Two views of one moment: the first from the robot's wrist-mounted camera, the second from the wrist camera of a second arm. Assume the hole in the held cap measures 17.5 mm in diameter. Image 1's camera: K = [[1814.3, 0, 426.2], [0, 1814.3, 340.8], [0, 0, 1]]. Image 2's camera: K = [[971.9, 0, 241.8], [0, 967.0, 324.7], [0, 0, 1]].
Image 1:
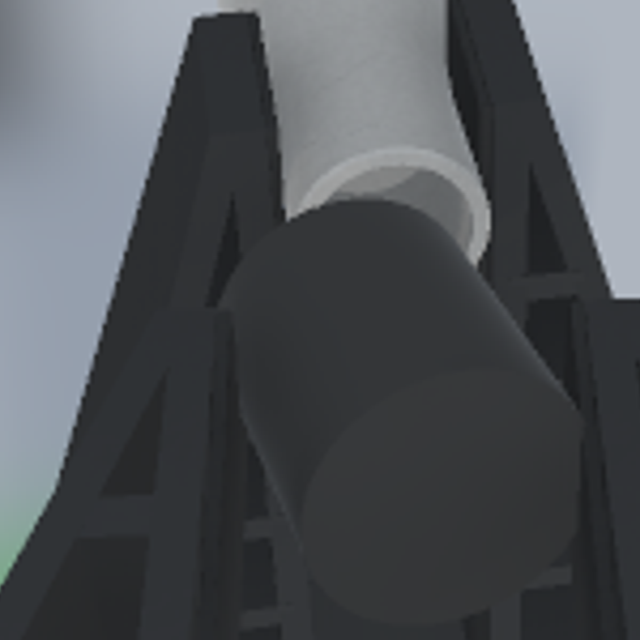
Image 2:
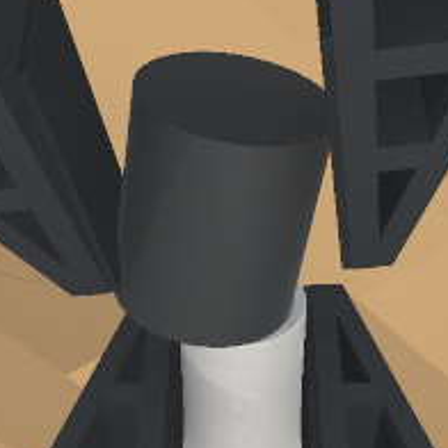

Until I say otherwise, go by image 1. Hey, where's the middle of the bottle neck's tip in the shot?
[392, 234]

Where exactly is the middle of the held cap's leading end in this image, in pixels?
[345, 317]

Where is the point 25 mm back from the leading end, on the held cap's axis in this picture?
[451, 502]

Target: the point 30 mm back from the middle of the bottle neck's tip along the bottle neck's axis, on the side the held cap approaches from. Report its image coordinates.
[461, 496]

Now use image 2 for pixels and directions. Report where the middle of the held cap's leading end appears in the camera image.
[202, 291]

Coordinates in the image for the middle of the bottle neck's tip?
[242, 300]

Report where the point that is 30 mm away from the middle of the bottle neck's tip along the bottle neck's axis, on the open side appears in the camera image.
[242, 86]

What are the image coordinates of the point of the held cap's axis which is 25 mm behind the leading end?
[236, 96]

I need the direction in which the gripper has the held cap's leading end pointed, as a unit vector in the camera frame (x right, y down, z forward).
[-0.16, 0.77, 0.61]

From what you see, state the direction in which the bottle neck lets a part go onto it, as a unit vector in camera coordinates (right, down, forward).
[0.00, 0.71, 0.71]

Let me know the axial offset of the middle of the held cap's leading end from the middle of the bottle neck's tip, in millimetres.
5 mm

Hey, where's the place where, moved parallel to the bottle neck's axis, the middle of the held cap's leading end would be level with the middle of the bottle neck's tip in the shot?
[203, 321]

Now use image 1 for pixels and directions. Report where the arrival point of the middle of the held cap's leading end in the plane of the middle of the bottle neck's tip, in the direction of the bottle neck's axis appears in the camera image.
[337, 278]

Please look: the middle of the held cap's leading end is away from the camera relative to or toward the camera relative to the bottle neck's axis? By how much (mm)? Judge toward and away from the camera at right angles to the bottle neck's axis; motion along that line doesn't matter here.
away, 3 mm

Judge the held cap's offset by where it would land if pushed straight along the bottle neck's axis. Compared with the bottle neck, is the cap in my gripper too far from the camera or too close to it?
It's too far from the camera.

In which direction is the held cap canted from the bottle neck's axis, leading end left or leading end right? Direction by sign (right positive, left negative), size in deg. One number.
-10.2

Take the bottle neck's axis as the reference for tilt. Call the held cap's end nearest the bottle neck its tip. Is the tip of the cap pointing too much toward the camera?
No

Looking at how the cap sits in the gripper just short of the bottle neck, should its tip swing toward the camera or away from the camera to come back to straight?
Its tip should swing 5.2° toward the camera.

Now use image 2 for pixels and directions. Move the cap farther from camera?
Yes
